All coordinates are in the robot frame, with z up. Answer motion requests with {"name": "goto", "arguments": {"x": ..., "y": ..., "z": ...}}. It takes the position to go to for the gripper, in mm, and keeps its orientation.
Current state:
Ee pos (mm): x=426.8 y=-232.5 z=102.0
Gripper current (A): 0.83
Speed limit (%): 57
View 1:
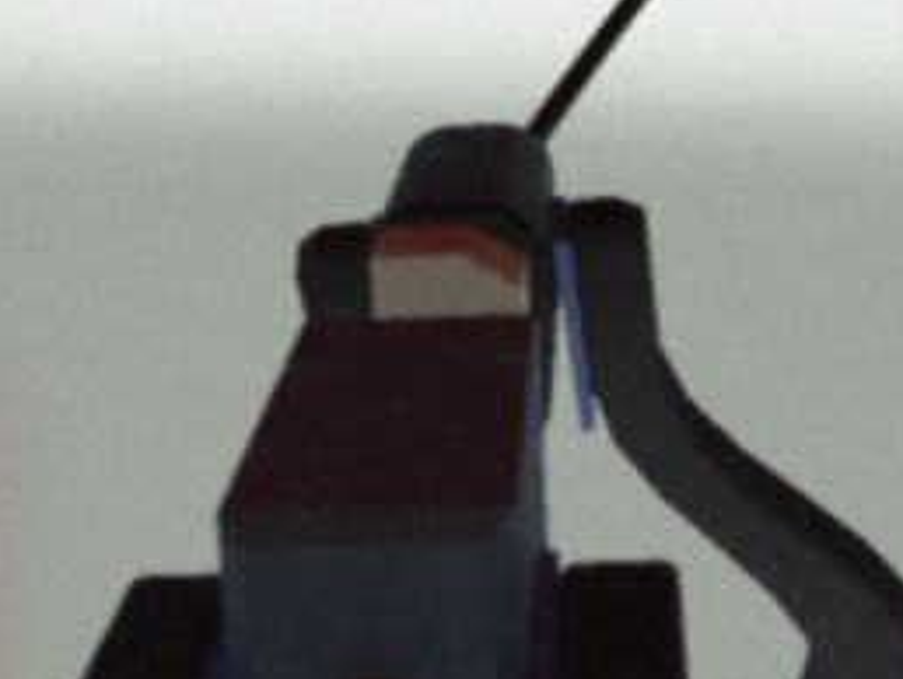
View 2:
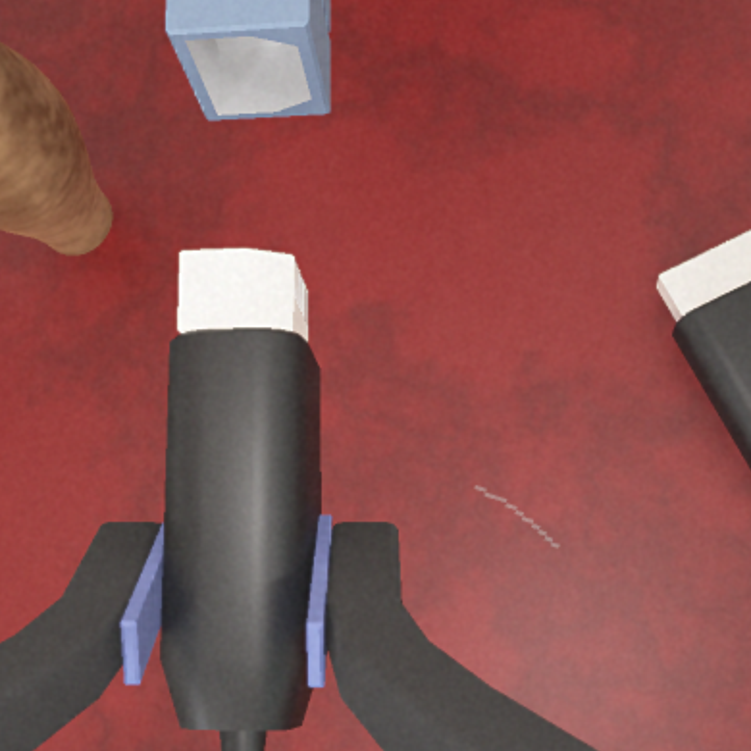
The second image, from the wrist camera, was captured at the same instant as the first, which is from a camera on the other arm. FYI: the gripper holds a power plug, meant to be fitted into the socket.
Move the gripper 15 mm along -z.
{"name": "goto", "arguments": {"x": 426.8, "y": -232.5, "z": 87.0}}
